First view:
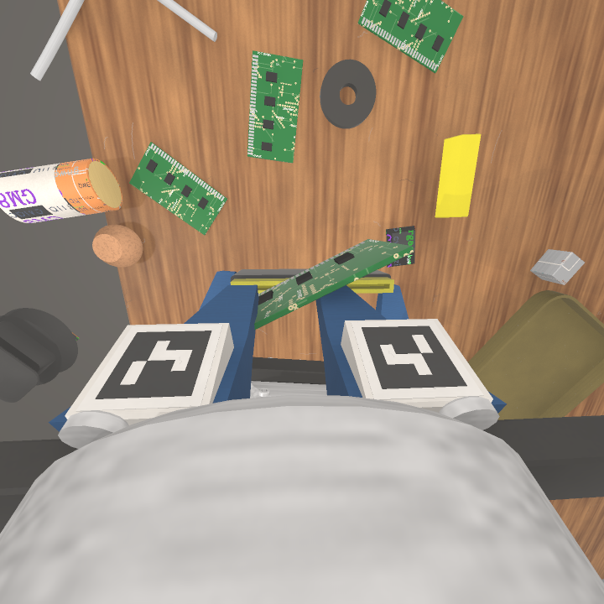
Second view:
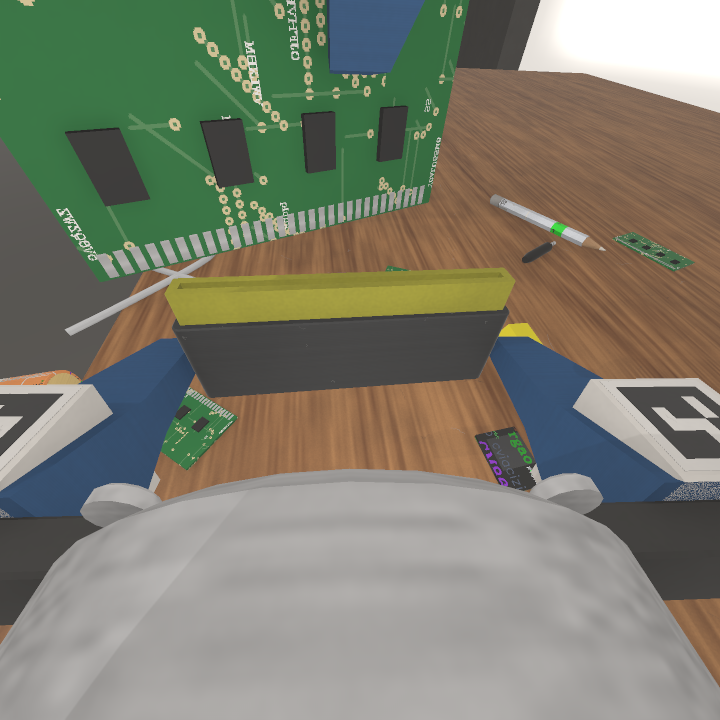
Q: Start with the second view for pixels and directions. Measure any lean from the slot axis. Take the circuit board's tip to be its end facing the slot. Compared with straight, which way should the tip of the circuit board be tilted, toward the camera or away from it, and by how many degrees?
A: Toward the camera, 2°

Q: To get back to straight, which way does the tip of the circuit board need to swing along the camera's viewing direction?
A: Toward the camera

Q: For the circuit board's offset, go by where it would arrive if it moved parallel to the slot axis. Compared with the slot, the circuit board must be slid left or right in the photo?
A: Right

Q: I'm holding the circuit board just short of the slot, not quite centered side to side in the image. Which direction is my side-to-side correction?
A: Rightward.

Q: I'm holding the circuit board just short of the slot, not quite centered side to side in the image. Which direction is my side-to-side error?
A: Leftward.

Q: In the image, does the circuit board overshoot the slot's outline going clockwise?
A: No.

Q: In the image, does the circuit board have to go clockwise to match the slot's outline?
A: Yes.

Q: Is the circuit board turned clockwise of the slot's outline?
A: No.

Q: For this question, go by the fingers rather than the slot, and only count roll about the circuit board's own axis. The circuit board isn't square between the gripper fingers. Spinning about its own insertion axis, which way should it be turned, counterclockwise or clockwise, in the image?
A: clockwise

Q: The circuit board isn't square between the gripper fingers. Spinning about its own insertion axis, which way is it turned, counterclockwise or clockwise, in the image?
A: counterclockwise

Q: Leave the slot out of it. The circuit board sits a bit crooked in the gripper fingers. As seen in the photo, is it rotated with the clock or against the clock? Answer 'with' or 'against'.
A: against

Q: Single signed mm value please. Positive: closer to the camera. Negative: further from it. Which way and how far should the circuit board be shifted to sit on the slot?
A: 4

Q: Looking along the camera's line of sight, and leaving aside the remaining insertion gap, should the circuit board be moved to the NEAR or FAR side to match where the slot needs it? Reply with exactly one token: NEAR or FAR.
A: NEAR

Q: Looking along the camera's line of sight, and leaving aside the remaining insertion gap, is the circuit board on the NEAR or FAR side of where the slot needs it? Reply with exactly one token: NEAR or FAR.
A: FAR
